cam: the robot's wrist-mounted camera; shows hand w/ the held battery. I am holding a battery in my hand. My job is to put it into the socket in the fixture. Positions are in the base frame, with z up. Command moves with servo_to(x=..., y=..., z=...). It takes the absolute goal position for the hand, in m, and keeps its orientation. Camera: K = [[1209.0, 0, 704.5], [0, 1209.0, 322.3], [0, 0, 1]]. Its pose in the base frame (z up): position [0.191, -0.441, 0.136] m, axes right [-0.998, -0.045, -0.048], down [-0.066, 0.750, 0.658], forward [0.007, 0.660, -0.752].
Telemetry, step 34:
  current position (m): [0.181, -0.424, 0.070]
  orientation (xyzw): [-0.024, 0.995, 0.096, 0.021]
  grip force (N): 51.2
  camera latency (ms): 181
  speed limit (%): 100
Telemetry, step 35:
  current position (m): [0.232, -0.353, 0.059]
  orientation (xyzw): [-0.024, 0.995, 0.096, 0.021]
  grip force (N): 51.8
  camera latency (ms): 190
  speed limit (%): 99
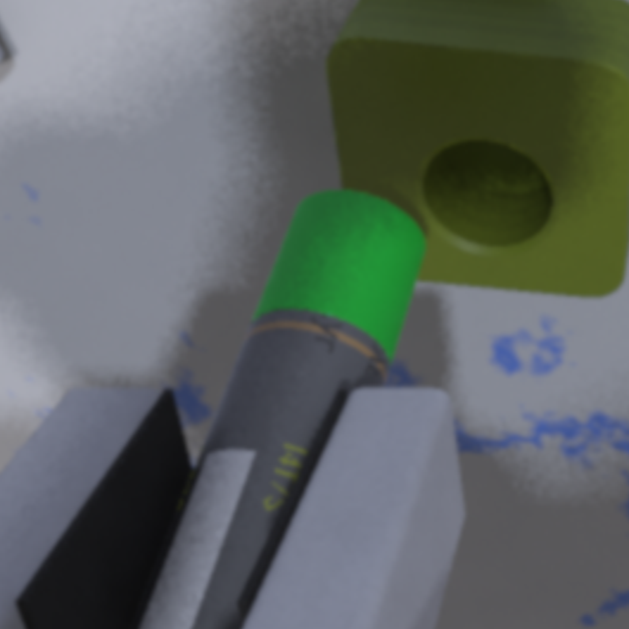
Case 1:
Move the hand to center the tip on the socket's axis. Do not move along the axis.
servo_to(x=0.222, y=-0.347, z=0.059)
